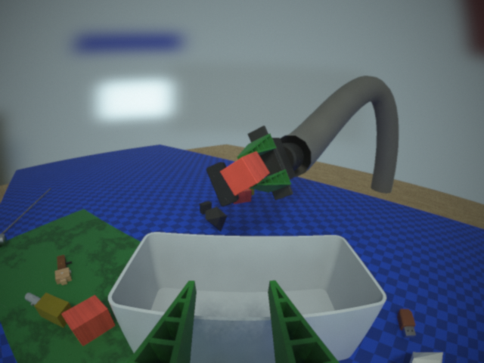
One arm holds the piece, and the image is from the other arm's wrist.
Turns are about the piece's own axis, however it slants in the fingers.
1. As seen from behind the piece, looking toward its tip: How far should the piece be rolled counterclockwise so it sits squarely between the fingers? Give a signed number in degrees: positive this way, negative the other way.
7
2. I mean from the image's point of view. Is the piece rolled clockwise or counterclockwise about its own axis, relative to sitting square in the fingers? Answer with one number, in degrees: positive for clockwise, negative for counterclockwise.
-7
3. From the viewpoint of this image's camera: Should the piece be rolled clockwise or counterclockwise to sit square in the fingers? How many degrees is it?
7° clockwise
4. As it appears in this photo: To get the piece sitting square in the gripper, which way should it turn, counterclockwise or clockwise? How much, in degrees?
7° clockwise
